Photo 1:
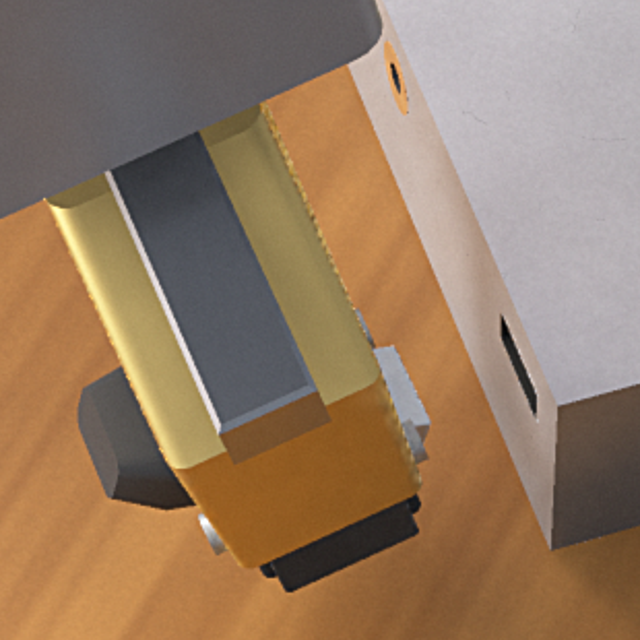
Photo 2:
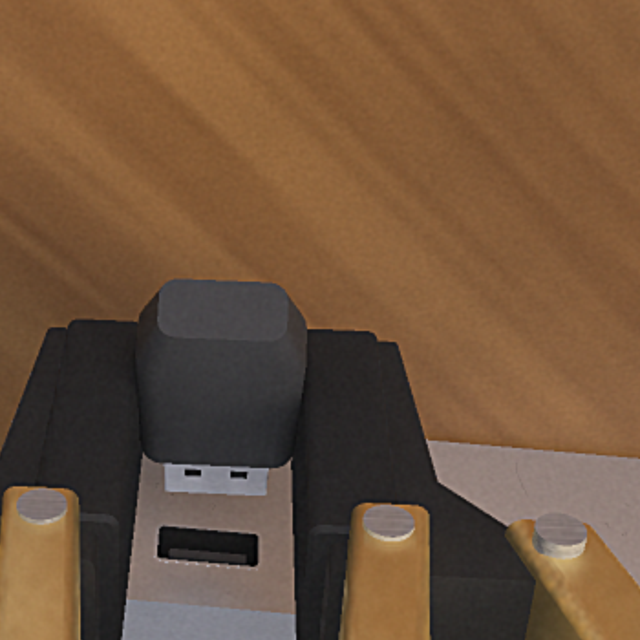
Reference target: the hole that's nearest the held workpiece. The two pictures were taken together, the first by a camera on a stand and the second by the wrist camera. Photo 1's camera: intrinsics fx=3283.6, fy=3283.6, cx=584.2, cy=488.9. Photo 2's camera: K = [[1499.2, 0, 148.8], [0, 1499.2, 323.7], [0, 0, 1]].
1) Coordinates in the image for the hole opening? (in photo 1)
[518, 365]
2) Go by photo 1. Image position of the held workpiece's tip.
[409, 396]
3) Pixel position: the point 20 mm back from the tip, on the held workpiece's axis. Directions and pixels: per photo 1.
[249, 420]
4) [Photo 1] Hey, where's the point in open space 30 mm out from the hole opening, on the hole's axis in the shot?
[272, 432]
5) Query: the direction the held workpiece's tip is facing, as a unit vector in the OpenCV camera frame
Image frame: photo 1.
[0.88, -0.15, 0.45]
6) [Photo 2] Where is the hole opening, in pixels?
[208, 546]
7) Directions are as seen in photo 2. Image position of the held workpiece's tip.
[215, 477]
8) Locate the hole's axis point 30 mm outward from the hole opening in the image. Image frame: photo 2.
[228, 380]
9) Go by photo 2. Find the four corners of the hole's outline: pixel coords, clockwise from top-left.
[159, 525], [259, 534], [258, 567], [156, 558]
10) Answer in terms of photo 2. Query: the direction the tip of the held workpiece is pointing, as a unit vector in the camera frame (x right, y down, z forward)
[0.02, 0.52, 0.86]
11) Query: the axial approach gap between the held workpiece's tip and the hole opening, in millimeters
13.5
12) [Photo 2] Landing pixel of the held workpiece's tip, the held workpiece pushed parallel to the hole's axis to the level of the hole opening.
[207, 546]
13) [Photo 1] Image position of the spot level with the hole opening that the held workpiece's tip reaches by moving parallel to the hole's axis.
[519, 366]
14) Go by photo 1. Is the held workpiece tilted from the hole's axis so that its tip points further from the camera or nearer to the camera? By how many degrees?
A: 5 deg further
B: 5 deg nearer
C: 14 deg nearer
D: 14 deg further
D
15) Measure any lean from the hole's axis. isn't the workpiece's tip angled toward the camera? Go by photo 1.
no
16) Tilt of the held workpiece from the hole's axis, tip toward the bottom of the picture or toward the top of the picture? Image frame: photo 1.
Down
